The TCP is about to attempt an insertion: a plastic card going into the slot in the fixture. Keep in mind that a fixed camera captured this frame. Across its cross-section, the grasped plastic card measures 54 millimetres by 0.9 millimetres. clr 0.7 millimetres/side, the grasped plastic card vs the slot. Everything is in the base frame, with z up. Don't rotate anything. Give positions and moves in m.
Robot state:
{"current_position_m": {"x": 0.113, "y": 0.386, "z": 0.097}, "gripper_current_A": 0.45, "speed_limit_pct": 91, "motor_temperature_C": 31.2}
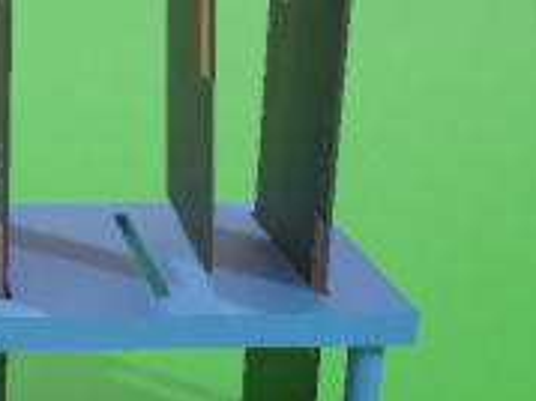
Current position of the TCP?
{"x": 0.113, "y": 0.386, "z": 0.097}
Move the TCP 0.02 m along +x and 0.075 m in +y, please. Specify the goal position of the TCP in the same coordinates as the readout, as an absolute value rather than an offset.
{"x": 0.133, "y": 0.461, "z": 0.097}
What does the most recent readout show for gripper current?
0.45 A
